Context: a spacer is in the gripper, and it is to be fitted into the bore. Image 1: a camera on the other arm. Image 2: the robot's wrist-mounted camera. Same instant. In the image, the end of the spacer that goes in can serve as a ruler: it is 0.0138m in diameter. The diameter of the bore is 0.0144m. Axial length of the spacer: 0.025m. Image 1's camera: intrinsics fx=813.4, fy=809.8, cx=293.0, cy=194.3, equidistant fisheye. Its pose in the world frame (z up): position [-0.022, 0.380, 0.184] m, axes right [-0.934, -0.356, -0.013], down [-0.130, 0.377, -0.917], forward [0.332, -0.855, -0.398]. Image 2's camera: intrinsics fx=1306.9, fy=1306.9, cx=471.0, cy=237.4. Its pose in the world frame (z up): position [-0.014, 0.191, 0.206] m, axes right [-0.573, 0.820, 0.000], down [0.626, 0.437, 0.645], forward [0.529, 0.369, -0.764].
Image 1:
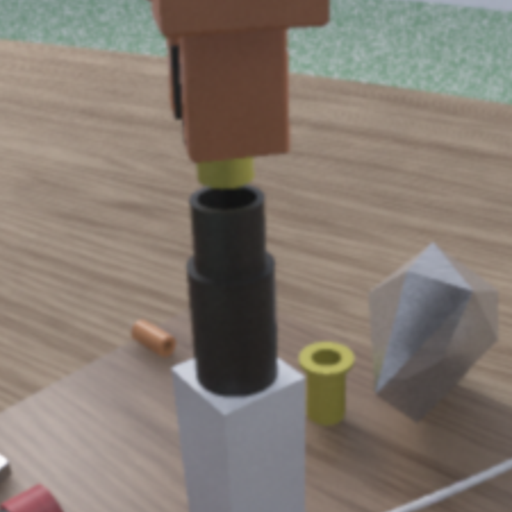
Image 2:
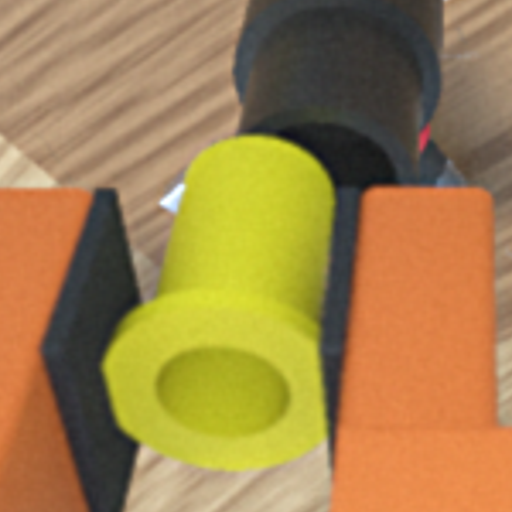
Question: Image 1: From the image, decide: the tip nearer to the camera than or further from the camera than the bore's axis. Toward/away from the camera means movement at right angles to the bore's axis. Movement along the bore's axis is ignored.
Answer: further
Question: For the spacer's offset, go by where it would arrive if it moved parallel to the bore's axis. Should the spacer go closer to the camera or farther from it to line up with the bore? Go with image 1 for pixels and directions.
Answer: Closer
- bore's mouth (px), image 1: (227, 197)
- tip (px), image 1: (225, 177)
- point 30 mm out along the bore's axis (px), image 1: (221, 74)
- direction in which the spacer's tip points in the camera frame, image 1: [0.01, 0.91, 0.41]
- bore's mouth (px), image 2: (323, 184)
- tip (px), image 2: (258, 196)
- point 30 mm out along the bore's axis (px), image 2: (289, 422)
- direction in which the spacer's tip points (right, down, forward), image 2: [-0.01, -0.65, 0.76]
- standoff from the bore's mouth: 3 mm
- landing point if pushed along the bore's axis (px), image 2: (262, 177)
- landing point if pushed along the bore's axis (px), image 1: (226, 188)
